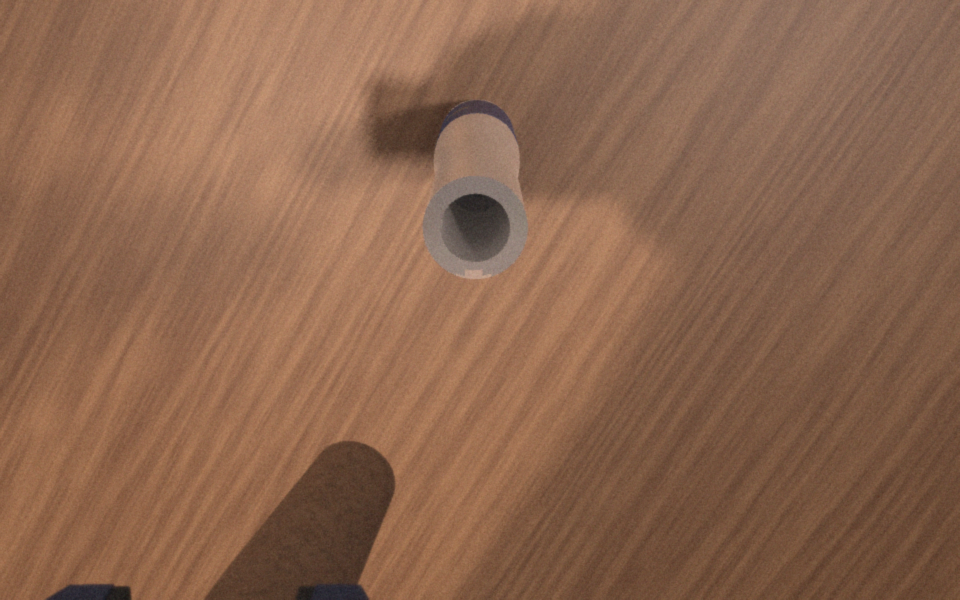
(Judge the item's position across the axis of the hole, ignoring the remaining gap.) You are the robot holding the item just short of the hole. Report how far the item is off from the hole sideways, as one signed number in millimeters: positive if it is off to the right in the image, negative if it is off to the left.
-13.1 mm
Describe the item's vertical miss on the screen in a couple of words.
Too far down
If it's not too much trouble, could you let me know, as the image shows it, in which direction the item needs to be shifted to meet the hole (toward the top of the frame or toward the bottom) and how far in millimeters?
Toward the top of the frame, 13.8 mm
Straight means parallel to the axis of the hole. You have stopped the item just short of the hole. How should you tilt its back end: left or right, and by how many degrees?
Right, 11°
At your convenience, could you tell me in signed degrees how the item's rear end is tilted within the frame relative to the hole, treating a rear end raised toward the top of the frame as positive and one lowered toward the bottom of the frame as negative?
-5°
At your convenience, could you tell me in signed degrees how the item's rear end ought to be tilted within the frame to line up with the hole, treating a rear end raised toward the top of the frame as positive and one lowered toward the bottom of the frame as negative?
+5°
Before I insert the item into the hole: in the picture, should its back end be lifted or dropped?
Lifted
